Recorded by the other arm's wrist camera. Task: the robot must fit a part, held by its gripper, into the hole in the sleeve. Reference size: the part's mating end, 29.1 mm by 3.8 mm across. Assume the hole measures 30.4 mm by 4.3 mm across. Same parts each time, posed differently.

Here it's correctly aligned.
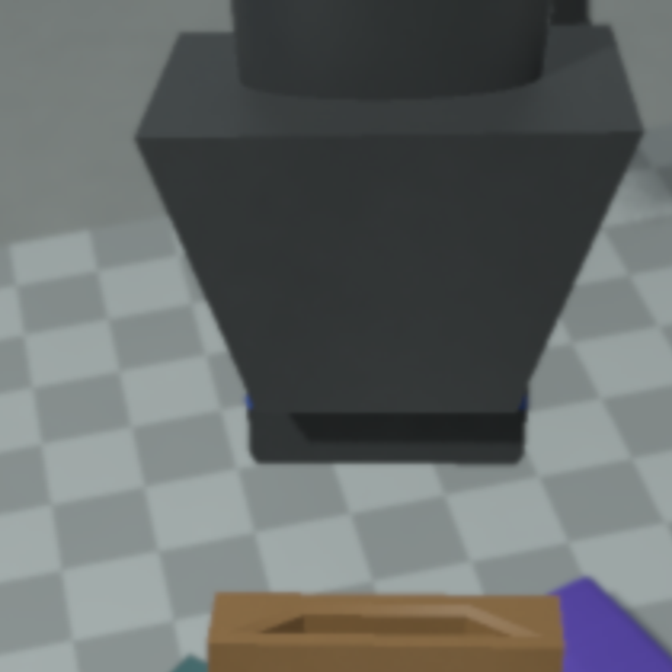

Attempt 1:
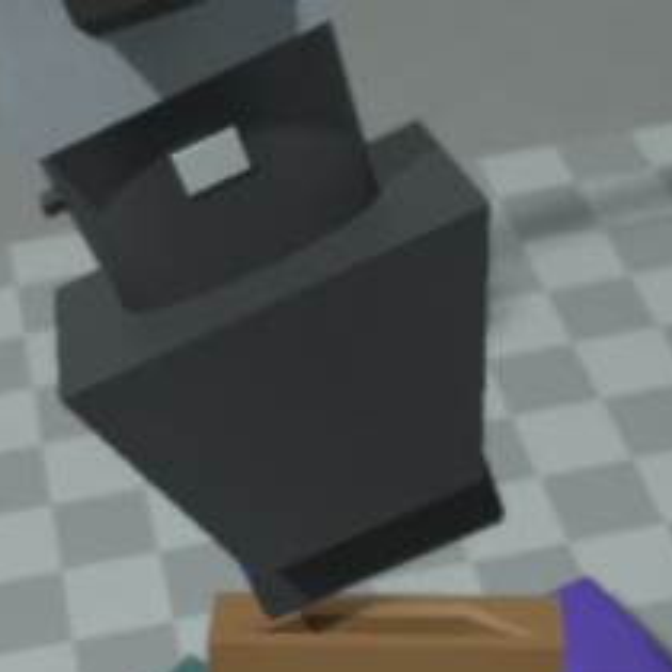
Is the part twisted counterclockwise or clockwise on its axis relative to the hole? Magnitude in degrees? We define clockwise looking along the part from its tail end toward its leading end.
Counterclockwise, 12.7°
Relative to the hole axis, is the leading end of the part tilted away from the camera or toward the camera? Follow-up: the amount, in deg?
Toward, 0.3°

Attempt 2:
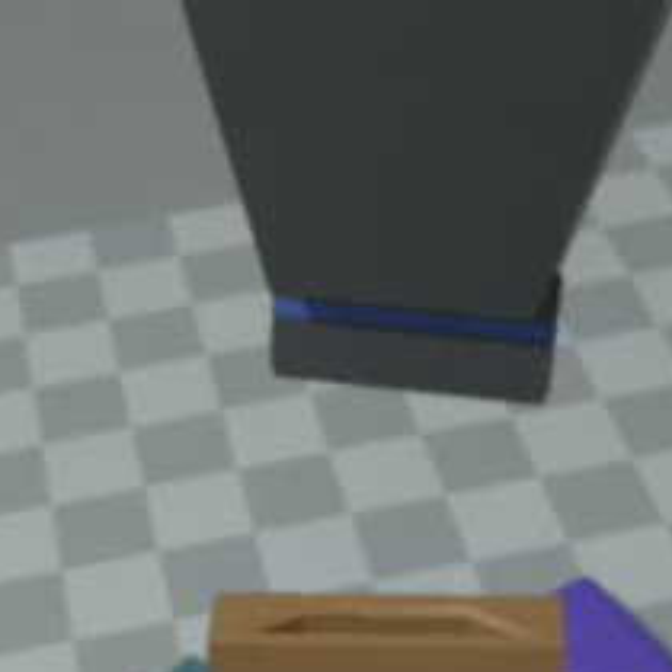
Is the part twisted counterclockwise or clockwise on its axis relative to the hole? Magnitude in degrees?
Clockwise, 10.8°
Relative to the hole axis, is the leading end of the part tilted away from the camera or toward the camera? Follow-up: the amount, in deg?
Toward, 11.7°
